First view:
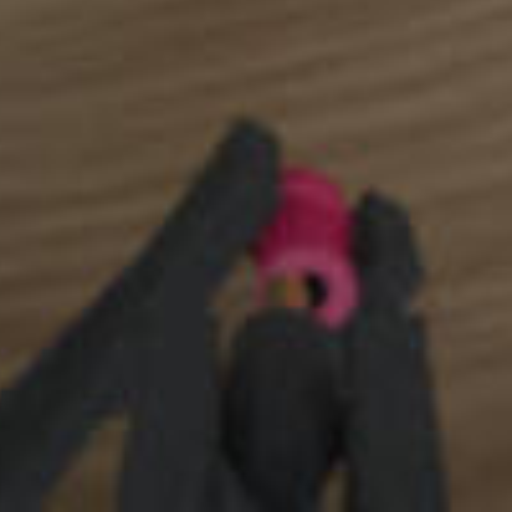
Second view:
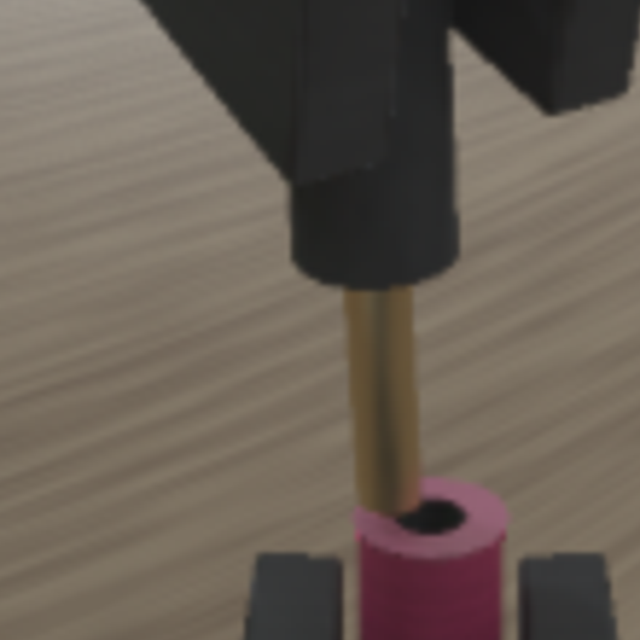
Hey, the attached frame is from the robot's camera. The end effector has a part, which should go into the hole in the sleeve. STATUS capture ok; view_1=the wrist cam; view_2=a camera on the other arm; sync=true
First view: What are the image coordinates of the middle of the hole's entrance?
x=307, y=291
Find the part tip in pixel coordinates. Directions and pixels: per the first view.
x=284, y=286
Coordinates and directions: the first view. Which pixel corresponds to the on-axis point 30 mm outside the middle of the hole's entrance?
x=329, y=414
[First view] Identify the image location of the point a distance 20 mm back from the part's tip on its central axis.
x=284, y=363
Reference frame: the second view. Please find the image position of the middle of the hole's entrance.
x=430, y=516
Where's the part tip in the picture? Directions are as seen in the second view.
x=390, y=505
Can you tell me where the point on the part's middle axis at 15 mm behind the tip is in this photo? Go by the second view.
x=378, y=298
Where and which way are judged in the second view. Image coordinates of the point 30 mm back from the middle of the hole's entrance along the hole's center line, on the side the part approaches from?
x=430, y=74
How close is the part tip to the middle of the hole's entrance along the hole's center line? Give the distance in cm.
0.11 cm
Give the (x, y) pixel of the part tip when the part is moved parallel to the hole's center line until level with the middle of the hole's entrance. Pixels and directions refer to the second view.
x=390, y=519
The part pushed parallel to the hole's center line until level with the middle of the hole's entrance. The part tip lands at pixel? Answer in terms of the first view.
x=284, y=282
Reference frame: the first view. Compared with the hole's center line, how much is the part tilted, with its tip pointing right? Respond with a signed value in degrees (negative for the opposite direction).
3
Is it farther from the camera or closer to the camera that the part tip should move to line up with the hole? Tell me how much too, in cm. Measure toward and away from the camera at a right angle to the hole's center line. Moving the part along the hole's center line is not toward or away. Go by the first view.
0.13 cm farther
